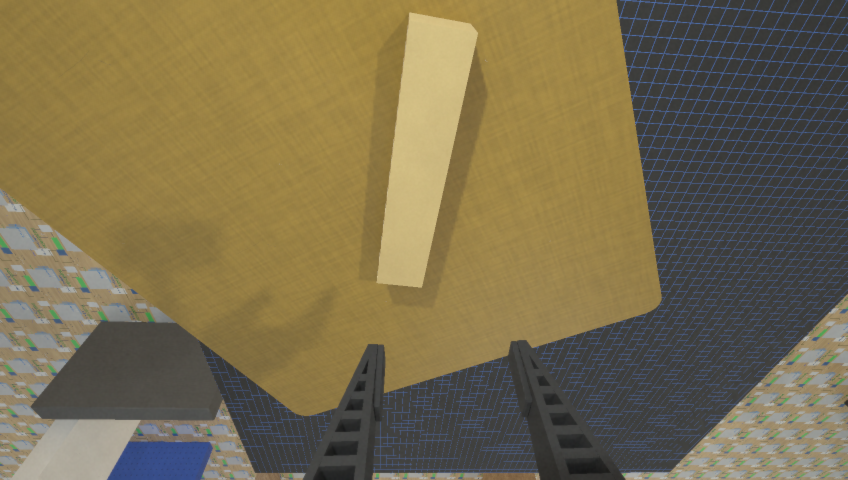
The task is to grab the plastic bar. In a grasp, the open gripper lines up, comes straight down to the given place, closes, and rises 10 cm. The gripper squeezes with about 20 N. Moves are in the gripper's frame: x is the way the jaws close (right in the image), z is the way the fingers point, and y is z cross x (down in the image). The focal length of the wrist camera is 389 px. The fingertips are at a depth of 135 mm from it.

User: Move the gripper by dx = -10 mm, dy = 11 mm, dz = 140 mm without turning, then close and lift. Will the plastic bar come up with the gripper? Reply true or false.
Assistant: true

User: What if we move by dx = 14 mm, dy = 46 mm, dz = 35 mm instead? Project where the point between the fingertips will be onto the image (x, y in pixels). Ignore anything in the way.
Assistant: (468, 350)

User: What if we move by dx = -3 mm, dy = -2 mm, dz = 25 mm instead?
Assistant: (434, 296)

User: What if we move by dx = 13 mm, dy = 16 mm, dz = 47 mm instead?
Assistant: (465, 289)
